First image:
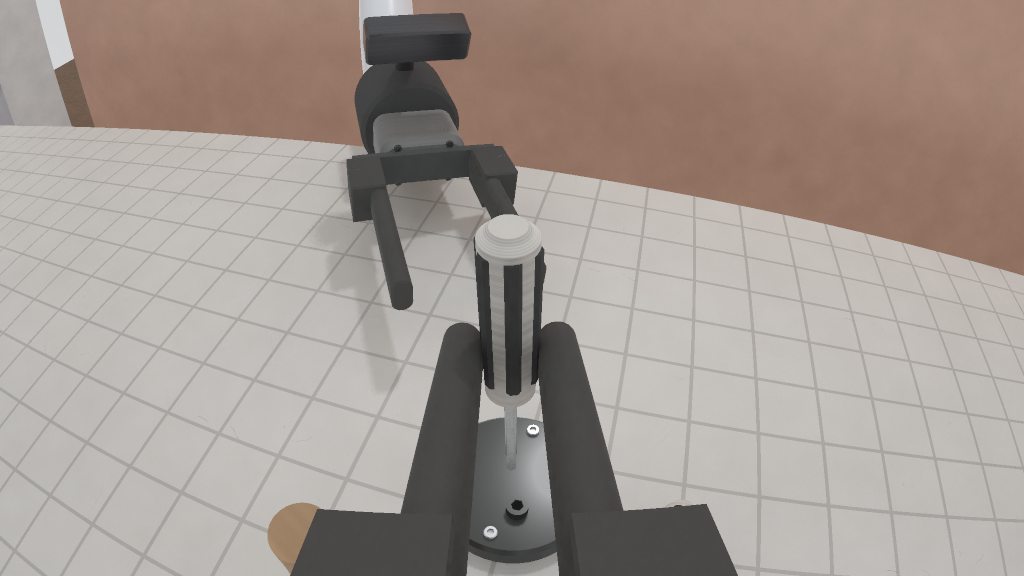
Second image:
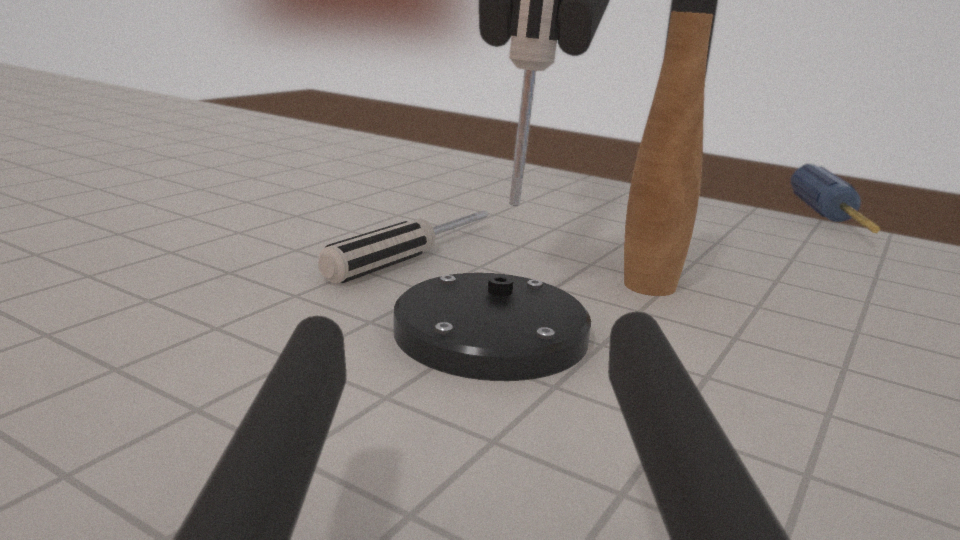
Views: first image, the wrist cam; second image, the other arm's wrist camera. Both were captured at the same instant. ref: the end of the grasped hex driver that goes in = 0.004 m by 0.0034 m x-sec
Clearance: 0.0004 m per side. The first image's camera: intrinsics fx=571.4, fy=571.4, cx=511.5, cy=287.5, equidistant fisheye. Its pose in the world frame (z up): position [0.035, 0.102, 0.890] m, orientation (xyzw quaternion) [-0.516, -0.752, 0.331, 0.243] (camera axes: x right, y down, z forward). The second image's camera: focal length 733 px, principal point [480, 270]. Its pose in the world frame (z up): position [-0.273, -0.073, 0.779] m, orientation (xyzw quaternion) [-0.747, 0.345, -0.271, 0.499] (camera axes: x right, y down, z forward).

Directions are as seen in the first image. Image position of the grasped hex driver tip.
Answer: [511, 466]
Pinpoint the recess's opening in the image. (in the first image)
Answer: [517, 505]
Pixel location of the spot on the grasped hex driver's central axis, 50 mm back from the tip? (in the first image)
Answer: [510, 385]
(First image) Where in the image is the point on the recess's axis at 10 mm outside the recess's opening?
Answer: [518, 493]
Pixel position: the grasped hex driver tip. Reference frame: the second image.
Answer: [514, 204]
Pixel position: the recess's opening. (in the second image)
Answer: [501, 279]
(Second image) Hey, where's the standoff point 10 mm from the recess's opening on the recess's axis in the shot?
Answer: [502, 253]
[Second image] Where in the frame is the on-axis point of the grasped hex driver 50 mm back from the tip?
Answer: [531, 57]
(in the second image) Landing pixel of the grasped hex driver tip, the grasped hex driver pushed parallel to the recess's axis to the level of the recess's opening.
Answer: [508, 281]
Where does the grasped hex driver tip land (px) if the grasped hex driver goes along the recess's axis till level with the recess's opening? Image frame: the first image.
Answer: [509, 502]
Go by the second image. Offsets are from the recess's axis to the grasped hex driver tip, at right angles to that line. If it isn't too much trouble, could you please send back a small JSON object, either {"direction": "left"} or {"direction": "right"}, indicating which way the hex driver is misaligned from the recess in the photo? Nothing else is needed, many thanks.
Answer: {"direction": "right"}
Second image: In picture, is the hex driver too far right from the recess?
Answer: Yes
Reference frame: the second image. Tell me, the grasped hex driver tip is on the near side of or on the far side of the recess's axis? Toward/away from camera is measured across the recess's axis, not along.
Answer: near side
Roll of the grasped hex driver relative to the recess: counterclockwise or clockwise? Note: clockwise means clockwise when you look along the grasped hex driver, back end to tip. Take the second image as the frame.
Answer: clockwise
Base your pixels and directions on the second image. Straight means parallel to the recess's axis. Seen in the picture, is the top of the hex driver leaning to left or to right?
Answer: right
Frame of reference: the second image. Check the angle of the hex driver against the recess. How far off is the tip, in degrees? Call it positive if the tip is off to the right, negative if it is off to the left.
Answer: -2°
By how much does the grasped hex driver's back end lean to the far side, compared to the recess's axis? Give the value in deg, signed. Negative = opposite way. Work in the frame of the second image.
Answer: 2
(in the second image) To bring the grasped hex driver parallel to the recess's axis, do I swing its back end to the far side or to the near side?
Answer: near side
